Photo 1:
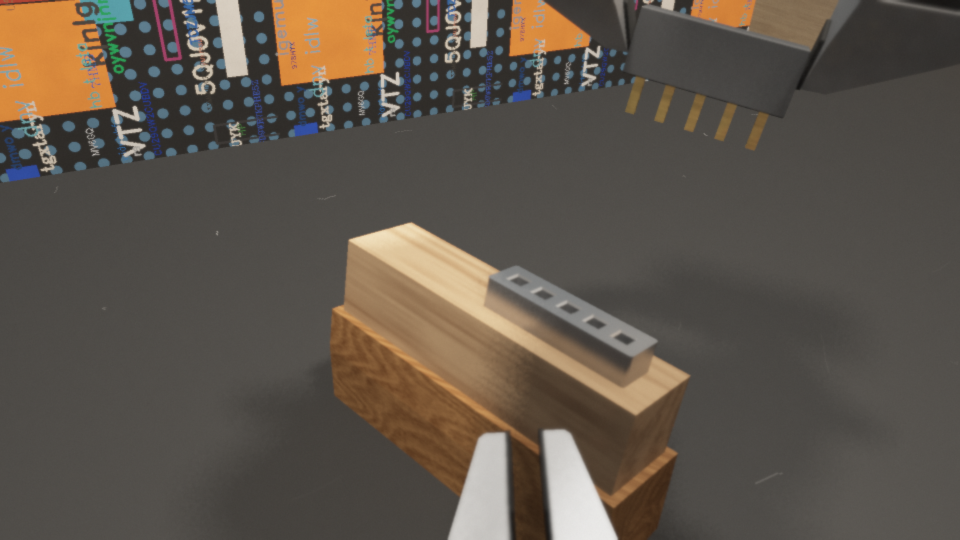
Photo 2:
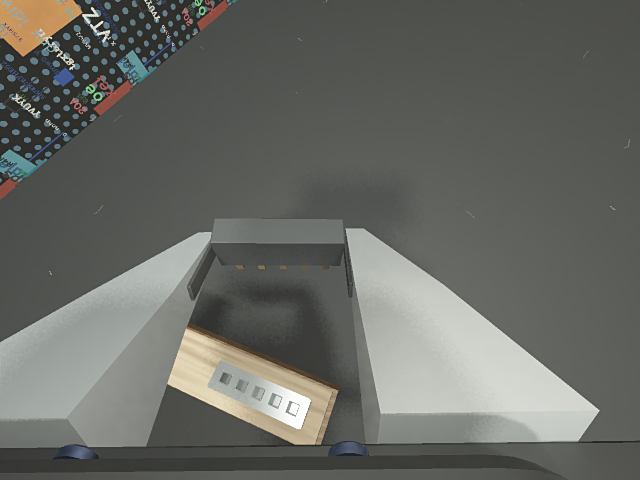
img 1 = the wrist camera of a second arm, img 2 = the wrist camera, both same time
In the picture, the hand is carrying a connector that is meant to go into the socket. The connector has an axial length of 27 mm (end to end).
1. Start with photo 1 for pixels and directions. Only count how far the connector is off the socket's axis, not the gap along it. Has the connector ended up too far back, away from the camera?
Yes
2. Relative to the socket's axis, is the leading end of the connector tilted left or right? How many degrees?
left, 4°
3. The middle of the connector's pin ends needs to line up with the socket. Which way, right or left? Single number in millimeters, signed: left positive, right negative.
17.6
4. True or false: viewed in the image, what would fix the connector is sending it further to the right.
False
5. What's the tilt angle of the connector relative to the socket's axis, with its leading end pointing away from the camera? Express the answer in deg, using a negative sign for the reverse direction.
-1
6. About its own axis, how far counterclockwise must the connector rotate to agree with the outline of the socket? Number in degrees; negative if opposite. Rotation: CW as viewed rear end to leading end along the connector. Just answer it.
-22
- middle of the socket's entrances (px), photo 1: (569, 307)
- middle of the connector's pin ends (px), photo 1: (688, 129)
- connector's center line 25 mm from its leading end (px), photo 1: (723, 32)
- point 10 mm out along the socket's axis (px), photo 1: (577, 270)
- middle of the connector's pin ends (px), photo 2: (283, 266)
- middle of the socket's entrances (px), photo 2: (258, 393)
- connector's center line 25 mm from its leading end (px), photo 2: (278, 232)
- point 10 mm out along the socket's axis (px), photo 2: (253, 391)
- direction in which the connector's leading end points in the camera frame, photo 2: [-0.03, 0.50, 0.86]
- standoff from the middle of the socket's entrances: 38.3 mm
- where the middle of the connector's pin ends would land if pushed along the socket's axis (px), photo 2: (293, 297)
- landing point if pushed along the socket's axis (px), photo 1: (651, 260)
